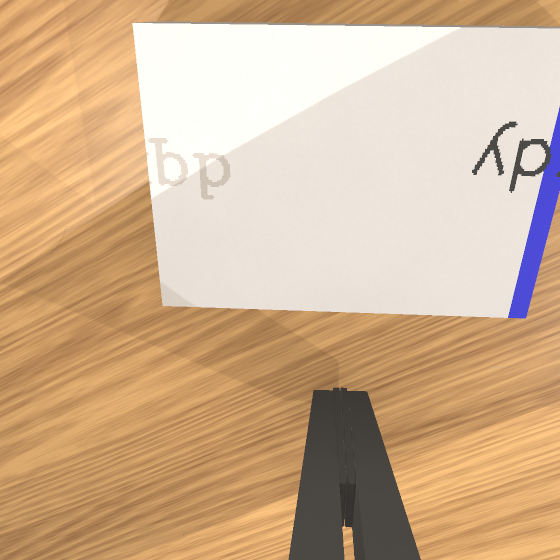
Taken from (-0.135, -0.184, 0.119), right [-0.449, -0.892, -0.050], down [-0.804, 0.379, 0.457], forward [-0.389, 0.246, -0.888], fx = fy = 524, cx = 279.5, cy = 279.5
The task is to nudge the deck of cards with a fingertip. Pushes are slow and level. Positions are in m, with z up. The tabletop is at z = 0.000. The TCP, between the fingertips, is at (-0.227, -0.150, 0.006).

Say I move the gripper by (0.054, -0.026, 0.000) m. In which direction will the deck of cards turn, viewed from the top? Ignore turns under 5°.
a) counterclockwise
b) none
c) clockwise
b
